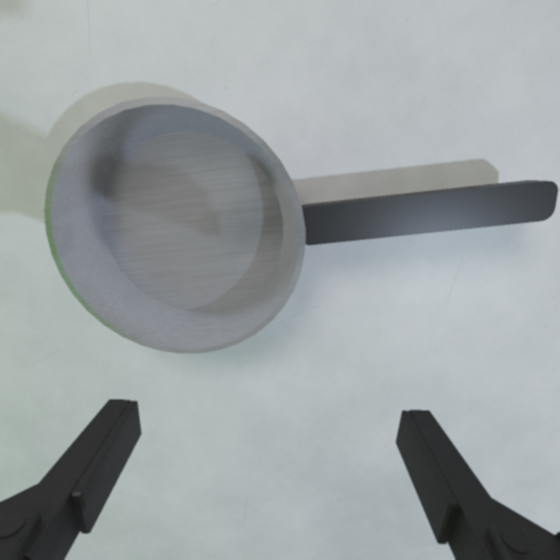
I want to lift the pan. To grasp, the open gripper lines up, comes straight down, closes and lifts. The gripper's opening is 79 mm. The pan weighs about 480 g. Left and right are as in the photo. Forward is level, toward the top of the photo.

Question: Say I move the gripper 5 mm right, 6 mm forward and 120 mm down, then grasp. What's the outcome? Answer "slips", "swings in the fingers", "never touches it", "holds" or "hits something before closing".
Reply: swings in the fingers
